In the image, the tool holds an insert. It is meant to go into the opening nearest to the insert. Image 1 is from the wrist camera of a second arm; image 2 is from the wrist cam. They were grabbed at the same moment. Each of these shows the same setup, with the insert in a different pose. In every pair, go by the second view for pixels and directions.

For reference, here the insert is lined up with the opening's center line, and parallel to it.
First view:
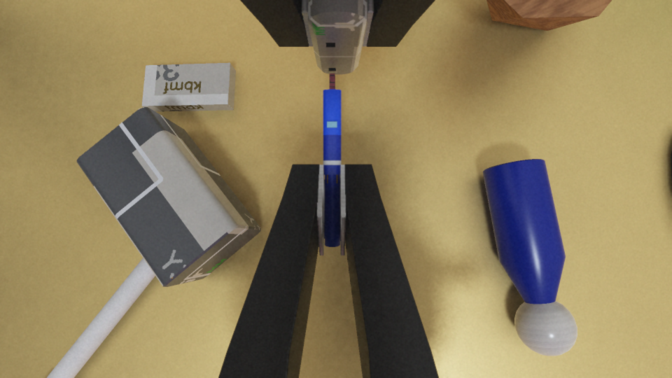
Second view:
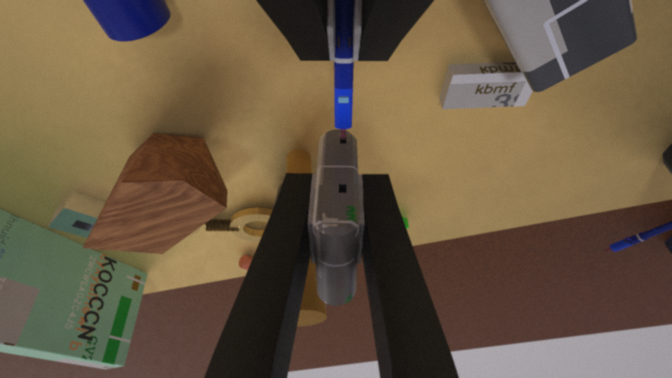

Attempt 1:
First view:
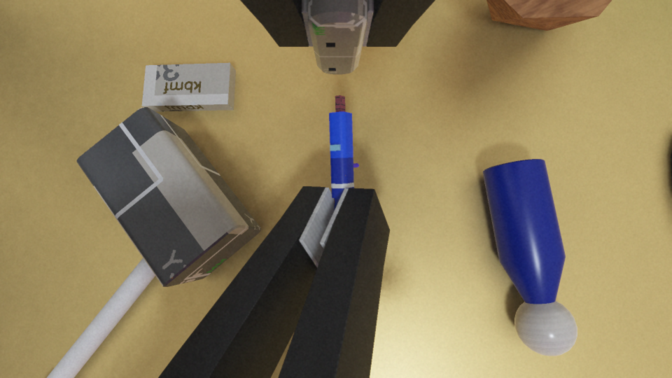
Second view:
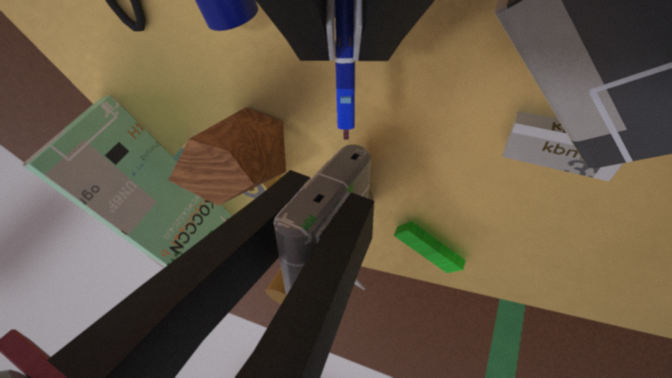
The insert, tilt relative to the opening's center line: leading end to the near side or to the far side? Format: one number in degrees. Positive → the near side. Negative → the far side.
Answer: 1
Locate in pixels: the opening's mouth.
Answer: [355, 156]
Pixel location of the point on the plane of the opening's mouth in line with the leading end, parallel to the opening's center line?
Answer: [345, 157]

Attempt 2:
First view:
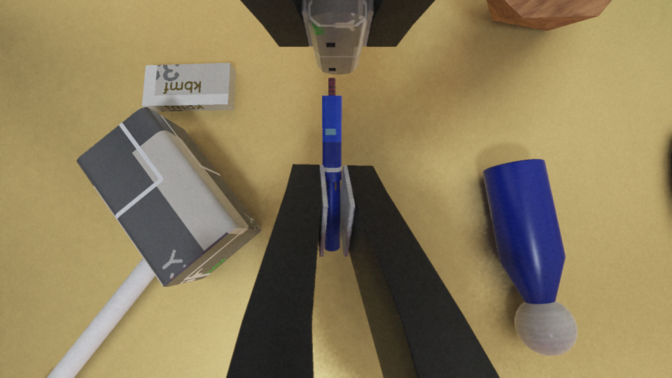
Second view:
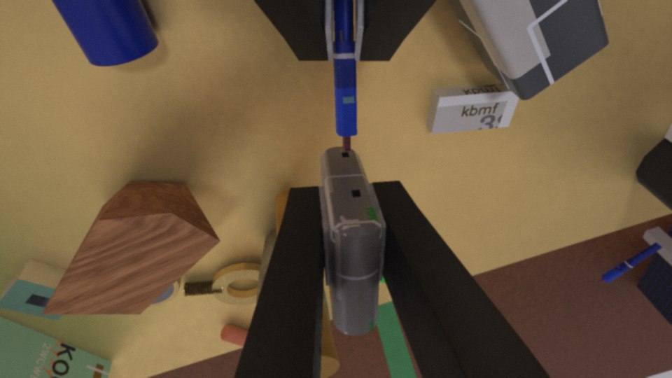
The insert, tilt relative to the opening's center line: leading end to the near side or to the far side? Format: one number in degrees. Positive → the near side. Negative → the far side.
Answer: 7
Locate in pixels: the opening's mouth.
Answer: [345, 154]
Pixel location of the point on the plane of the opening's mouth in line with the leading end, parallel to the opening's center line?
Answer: [346, 160]

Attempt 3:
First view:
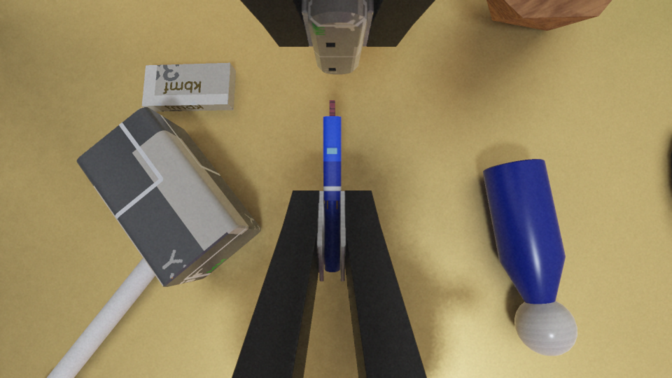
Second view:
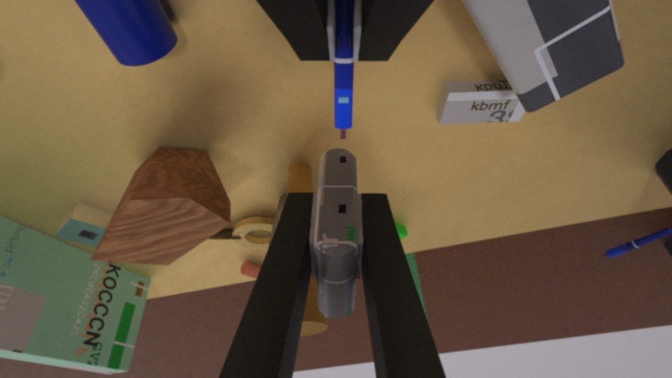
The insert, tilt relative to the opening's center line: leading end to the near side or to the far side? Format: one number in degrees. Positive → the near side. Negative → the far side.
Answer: 0
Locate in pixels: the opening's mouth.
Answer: [342, 159]
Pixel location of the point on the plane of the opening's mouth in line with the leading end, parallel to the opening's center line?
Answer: [342, 159]

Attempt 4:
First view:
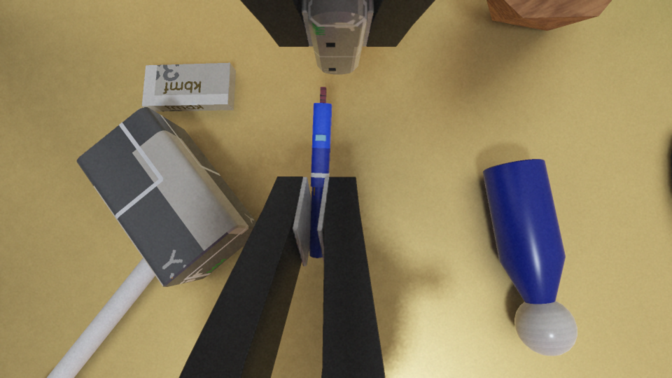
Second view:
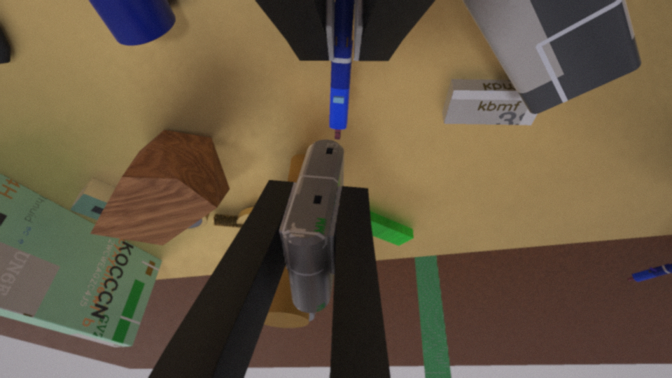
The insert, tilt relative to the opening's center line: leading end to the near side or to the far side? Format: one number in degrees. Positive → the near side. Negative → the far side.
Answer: 1
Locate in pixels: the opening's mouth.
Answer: [329, 150]
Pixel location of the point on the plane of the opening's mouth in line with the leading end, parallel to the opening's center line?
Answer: [337, 150]
